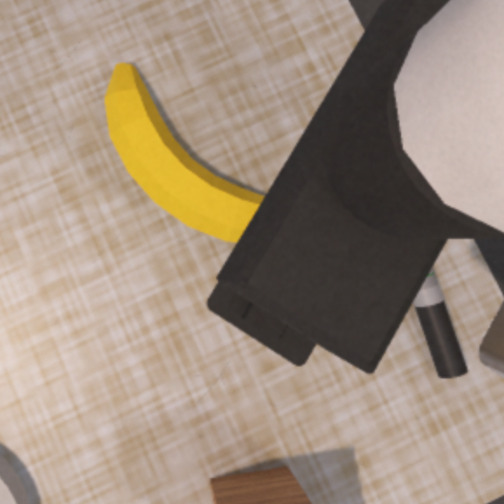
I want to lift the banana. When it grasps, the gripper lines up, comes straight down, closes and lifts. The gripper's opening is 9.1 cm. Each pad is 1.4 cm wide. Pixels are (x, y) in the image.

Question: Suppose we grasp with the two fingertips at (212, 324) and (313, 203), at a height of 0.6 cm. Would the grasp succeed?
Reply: No.
